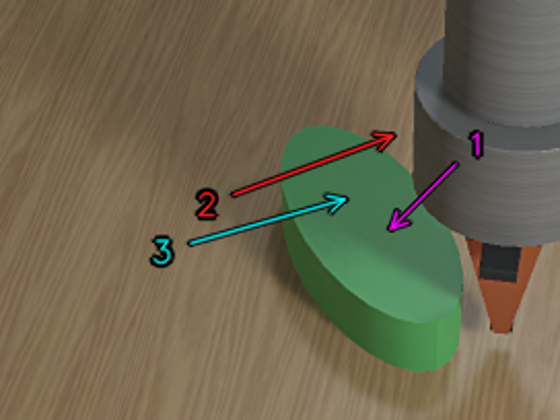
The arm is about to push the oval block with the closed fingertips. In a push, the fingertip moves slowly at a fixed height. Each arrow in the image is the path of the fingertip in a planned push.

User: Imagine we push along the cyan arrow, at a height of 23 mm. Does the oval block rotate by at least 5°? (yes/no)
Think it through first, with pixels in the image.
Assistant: The push goes from (190, 243) to (344, 199).
In the image, it goes mostly right.
The center of mass is at (369, 244). Projected to the push's height, it's at (369, 230).
The push's line passes above the center of mass.
Pushing right, above the center of mass, turns it clockwise.
Answer: yes
